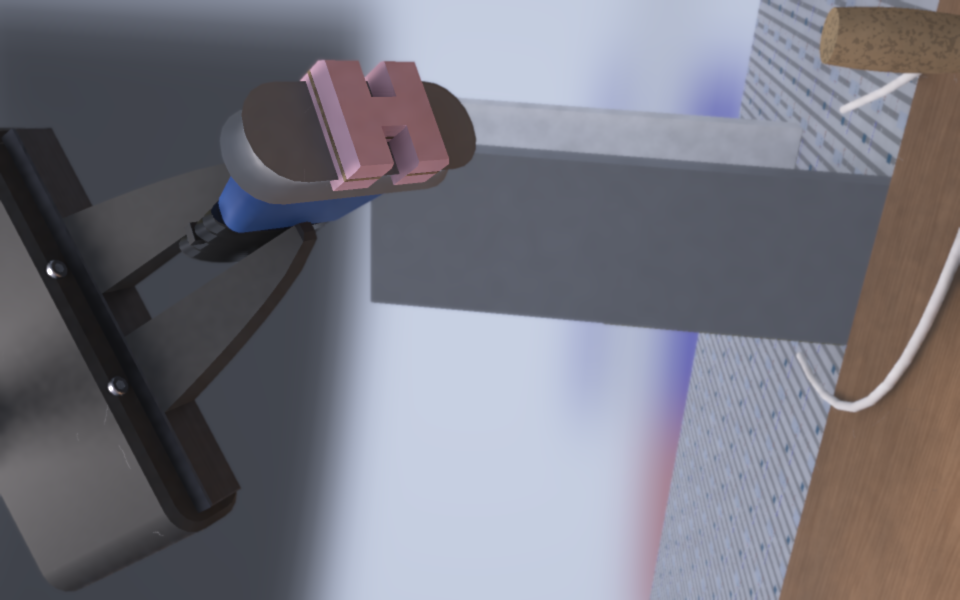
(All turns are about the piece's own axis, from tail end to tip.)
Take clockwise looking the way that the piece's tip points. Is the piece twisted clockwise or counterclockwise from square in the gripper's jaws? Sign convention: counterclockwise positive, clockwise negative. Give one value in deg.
11
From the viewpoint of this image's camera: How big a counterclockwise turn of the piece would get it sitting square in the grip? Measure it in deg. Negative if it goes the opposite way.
11
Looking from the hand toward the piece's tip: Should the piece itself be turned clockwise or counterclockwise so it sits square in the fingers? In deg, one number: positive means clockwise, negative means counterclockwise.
11
